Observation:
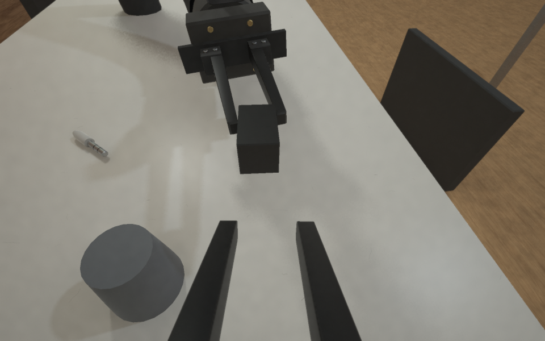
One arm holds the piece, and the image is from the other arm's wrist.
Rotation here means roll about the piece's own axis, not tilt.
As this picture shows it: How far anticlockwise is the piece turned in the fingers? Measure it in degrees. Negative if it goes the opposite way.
-5
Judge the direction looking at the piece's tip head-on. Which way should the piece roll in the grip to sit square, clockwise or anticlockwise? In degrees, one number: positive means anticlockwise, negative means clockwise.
+5
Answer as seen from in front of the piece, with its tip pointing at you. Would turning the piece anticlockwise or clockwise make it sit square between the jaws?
Anticlockwise
